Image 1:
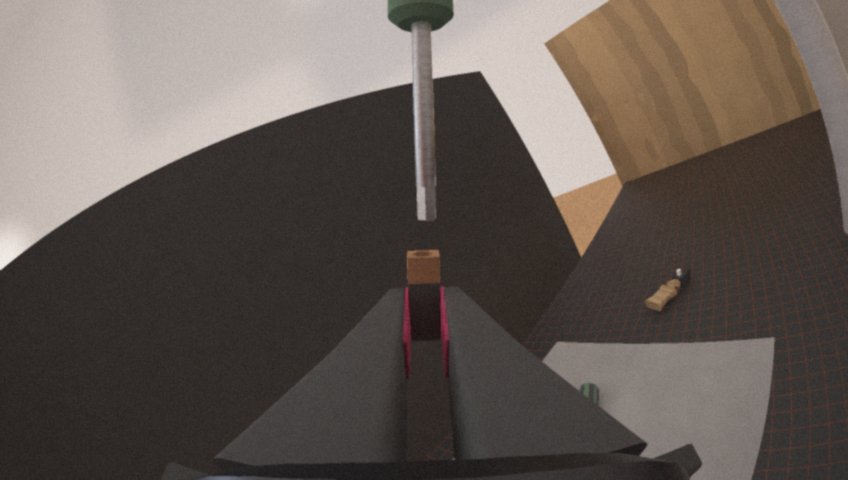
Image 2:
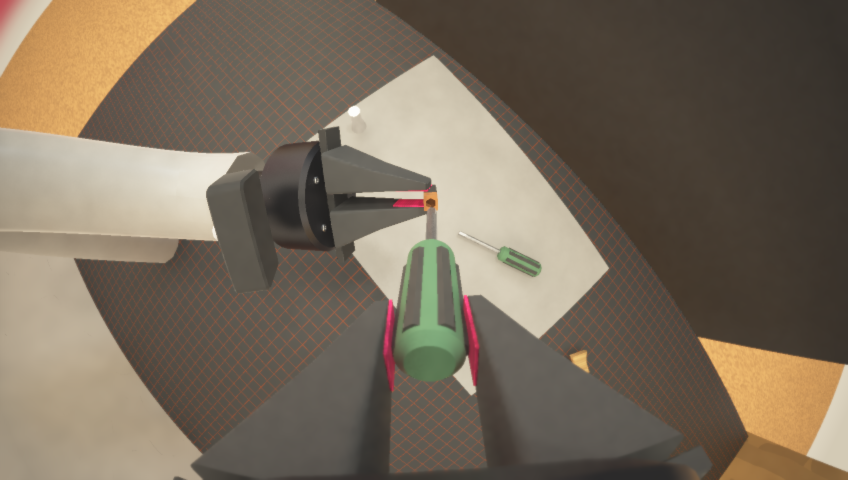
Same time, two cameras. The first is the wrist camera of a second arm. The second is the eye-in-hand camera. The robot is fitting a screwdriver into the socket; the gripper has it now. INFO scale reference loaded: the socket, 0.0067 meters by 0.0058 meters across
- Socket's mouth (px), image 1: [423, 253]
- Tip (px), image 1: [427, 219]
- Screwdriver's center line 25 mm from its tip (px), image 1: [424, 135]
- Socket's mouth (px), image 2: [430, 203]
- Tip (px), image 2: [431, 211]
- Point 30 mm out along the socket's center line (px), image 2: [432, 220]
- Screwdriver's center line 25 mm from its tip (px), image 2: [431, 227]
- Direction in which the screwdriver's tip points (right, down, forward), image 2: [0.03, -0.41, 0.91]
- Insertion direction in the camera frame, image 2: [0.00, -0.41, 0.91]
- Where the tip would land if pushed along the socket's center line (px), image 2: [431, 205]
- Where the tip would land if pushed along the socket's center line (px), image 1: [428, 253]
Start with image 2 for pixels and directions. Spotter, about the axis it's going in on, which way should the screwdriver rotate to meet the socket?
Clockwise
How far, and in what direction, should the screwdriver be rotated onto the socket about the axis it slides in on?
21 degrees clockwise
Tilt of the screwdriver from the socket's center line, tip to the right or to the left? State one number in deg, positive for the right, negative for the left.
2
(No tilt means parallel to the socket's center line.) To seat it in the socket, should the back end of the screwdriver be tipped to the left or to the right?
right
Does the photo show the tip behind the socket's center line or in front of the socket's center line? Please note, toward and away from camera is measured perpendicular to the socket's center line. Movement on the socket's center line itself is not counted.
Behind
